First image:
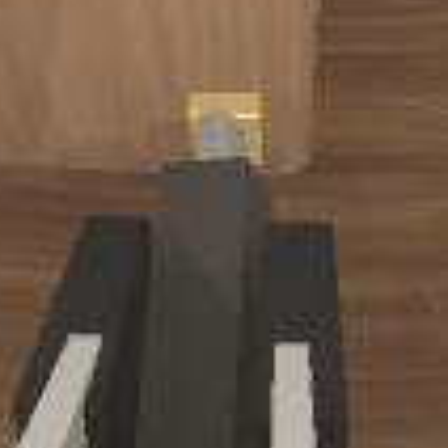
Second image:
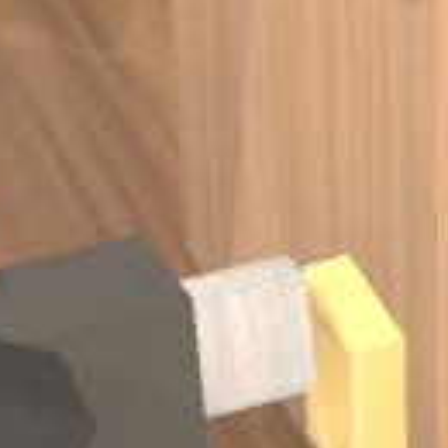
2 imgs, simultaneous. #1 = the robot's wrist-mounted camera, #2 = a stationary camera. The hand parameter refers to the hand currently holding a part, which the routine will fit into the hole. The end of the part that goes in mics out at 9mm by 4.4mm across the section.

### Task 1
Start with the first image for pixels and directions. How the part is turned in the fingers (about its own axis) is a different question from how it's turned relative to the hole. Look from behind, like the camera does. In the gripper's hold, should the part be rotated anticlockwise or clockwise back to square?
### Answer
It should be rotated clockwise by 13 degrees.
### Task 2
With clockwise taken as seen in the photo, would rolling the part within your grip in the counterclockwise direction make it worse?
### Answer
Yes
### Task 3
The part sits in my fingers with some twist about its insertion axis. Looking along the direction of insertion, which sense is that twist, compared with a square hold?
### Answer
Counterclockwise
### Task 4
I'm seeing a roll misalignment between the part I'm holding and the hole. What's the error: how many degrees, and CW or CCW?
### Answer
13° CCW
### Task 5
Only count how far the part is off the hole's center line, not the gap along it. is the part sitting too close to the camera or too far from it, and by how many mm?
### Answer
too close to the camera, 6 mm
